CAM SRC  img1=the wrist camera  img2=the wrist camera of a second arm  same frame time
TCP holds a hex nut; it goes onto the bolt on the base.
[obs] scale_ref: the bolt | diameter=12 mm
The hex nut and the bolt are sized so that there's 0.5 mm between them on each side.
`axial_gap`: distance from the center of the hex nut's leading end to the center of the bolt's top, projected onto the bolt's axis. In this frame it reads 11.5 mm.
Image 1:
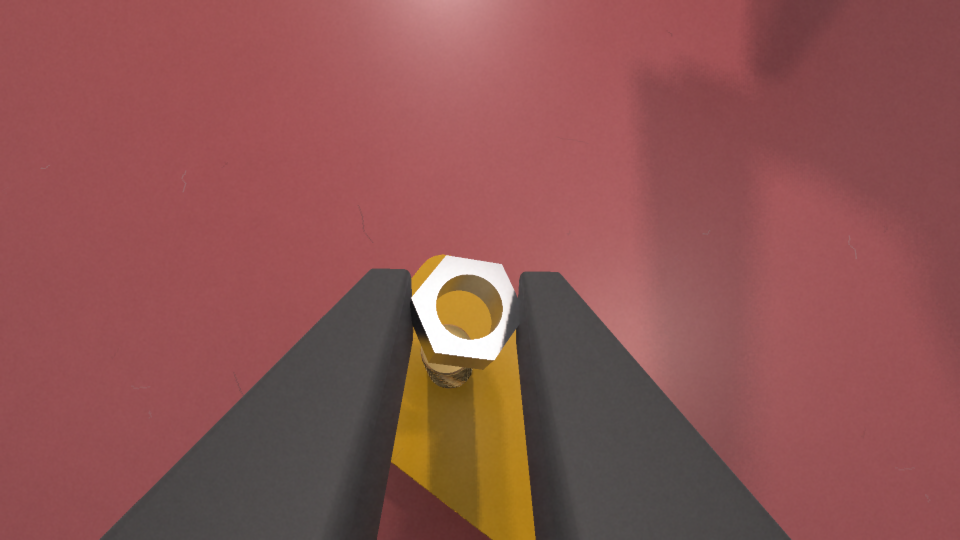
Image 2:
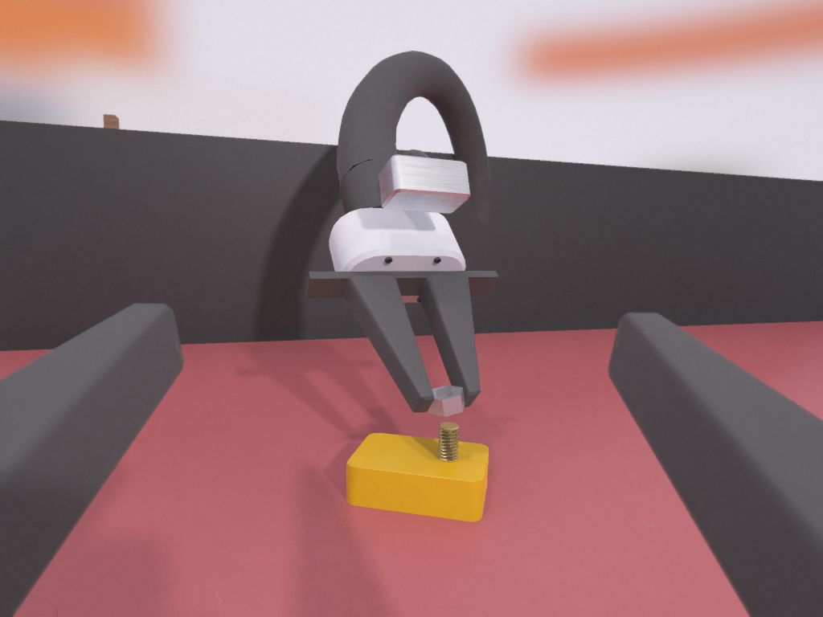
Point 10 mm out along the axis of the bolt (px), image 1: (444, 338)

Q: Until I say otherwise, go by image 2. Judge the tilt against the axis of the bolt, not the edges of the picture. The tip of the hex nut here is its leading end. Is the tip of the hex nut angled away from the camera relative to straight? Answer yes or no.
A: yes
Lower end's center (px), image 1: (460, 320)
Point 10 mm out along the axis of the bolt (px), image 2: (449, 408)
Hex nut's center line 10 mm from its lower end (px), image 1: (469, 306)
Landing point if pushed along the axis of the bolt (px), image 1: (461, 334)

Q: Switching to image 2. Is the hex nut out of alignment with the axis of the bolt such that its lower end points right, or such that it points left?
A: Right

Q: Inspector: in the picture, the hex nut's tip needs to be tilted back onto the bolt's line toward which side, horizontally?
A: Left
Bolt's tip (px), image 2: (449, 425)

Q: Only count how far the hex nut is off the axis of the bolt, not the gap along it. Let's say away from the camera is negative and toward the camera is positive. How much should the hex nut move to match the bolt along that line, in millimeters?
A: -4.5 mm

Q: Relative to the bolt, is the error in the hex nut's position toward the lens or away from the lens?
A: Toward the lens
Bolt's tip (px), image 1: (446, 348)
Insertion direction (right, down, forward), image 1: [-0.02, 0.35, 0.94]

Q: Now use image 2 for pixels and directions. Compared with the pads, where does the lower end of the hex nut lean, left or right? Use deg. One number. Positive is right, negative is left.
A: 10.5
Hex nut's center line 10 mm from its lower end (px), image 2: (445, 392)
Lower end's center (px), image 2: (447, 408)
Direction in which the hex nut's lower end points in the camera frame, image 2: [0.15, 0.97, 0.21]
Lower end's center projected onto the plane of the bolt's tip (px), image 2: (446, 428)
